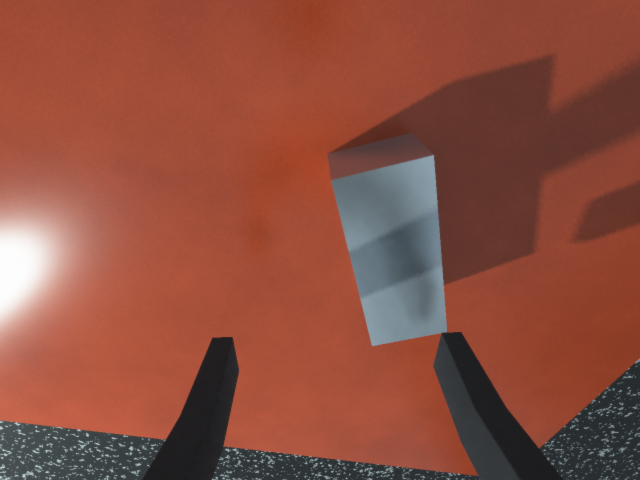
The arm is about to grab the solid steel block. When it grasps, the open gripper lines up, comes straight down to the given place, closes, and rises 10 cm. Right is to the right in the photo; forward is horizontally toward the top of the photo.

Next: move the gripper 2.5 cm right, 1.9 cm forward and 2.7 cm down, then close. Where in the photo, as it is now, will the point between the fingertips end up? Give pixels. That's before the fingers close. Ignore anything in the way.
(400, 259)

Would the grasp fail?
No.

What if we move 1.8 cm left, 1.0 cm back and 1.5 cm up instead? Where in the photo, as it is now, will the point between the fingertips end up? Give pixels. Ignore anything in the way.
(284, 413)
